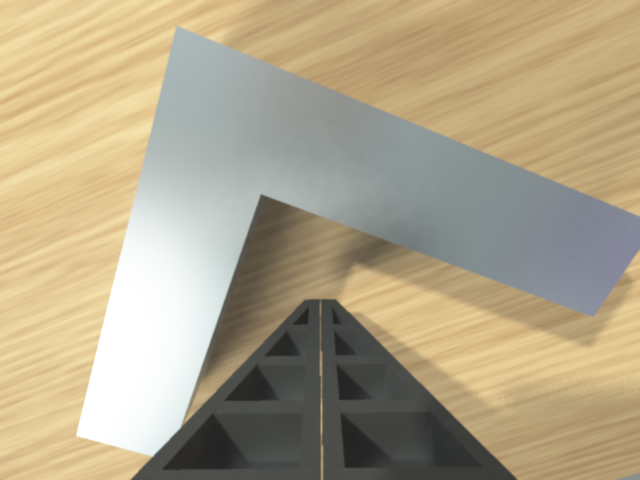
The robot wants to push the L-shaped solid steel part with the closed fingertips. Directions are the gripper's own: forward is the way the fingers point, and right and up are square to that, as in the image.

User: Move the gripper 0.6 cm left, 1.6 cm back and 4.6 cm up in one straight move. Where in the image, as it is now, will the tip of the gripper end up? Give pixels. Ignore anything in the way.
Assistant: (294, 172)

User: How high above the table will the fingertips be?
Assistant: 2.8 cm

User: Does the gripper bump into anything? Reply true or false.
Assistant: true

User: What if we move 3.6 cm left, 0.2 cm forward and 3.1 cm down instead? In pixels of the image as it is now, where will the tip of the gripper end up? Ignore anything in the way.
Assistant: (217, 384)
